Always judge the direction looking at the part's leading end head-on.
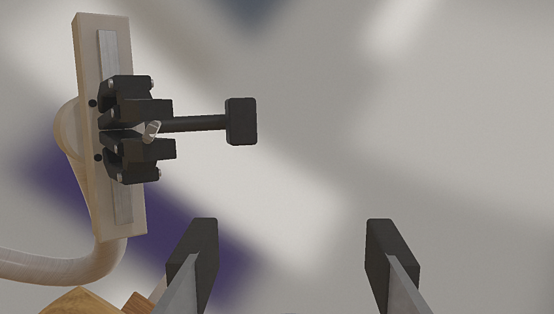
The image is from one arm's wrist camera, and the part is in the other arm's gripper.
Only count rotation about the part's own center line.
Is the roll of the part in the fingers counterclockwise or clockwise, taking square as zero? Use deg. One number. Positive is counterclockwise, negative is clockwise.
-29
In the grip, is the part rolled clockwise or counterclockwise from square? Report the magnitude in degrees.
clockwise, 29°
